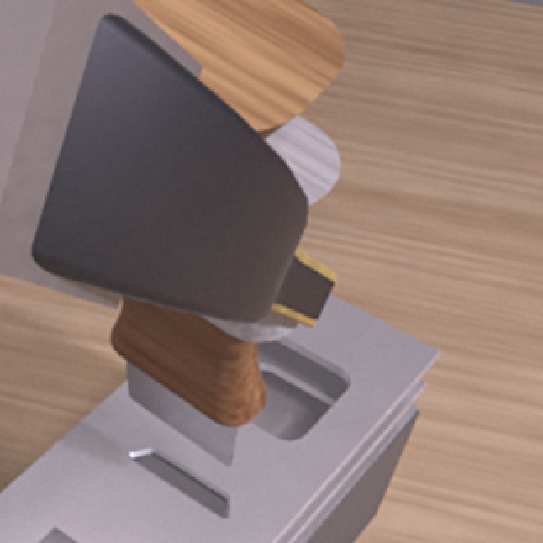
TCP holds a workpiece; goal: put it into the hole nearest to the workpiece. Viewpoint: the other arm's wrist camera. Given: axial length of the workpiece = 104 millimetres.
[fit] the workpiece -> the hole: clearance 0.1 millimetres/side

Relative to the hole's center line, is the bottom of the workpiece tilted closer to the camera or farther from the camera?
Farther

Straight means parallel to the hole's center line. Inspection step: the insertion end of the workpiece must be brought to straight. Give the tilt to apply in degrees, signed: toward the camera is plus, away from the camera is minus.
10°

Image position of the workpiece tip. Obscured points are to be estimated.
(185, 424)

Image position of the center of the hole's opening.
(183, 479)

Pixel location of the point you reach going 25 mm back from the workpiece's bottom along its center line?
(187, 368)

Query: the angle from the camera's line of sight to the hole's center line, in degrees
38

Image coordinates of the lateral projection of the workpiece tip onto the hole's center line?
(185, 424)

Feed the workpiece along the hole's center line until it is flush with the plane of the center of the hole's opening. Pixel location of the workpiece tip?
(183, 479)

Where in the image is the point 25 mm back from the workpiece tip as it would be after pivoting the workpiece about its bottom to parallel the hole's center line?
(187, 354)
